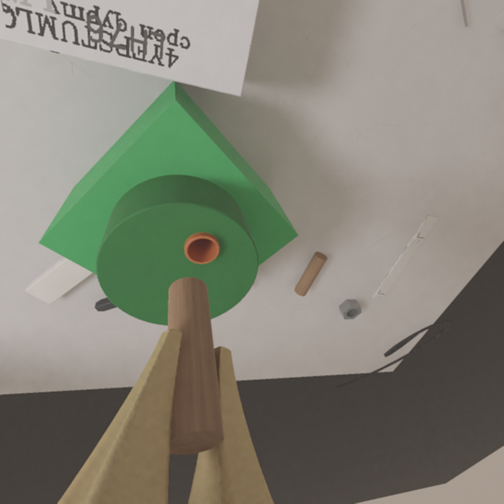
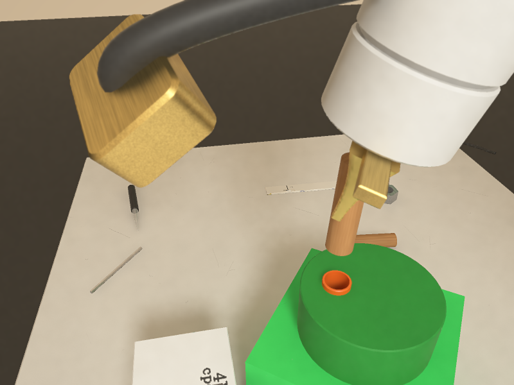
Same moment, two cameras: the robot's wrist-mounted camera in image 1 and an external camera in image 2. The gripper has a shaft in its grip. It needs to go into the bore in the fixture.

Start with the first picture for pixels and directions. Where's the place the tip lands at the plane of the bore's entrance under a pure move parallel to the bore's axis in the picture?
(185, 239)

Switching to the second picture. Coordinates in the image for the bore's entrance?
(337, 280)

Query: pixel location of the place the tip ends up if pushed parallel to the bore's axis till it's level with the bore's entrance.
(332, 293)

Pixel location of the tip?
(339, 246)

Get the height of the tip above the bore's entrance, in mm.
38.5 mm

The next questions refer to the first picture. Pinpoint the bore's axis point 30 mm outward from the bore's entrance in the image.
(207, 288)

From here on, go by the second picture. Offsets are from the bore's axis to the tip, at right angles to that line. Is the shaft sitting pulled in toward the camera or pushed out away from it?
Pulled in toward the camera, 11.4 mm.

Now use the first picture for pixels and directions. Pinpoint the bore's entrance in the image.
(202, 250)

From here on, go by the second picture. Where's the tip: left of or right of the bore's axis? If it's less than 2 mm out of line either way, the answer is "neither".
neither

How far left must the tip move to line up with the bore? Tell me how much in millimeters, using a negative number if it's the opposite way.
-1.6

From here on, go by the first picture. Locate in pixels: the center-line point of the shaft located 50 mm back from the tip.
(193, 417)

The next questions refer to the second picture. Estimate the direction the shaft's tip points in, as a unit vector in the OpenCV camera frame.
[-0.04, 0.82, 0.56]

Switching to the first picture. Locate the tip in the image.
(188, 290)

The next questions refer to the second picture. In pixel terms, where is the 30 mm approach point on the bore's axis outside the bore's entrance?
(342, 245)

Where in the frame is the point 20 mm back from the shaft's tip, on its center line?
(344, 218)

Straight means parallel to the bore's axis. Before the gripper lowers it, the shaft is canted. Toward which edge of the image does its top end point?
Right
